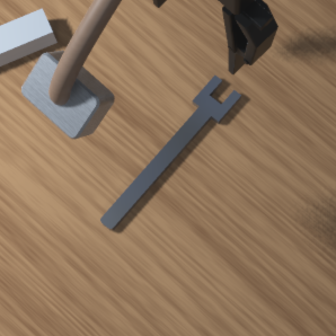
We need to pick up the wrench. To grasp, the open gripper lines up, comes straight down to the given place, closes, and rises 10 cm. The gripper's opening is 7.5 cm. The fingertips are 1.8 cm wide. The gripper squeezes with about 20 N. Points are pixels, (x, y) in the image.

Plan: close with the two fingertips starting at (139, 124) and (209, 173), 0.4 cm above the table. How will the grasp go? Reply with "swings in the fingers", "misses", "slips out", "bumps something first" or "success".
success
